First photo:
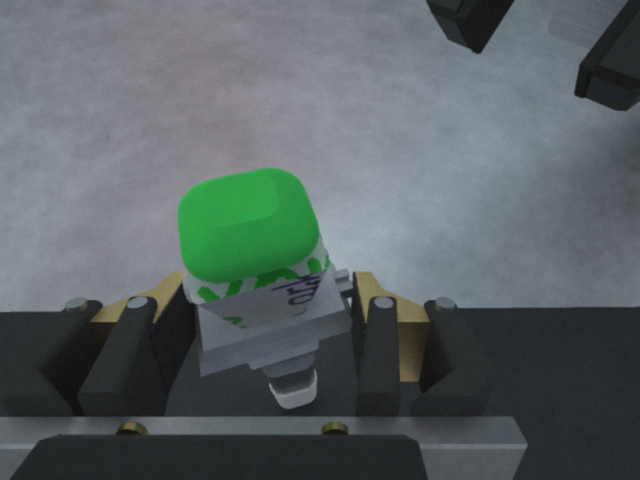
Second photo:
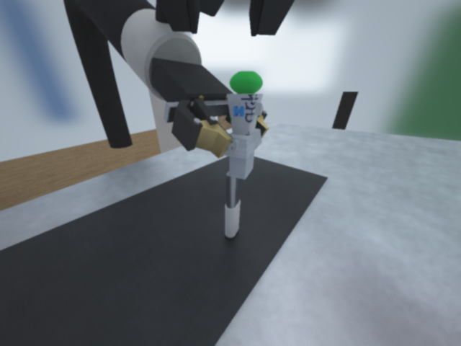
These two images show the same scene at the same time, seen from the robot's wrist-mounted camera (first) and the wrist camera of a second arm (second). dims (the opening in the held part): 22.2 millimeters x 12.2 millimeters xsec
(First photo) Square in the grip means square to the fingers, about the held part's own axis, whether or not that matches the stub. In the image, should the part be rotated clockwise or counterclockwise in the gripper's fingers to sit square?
clockwise
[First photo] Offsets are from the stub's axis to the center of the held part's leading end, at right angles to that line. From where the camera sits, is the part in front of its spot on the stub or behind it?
behind
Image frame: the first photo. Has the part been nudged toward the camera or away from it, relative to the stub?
Away from it
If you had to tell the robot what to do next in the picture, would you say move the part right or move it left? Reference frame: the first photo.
I'd say move it right.
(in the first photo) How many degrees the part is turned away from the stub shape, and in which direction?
2° counterclockwise
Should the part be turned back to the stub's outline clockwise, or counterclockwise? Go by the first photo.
clockwise
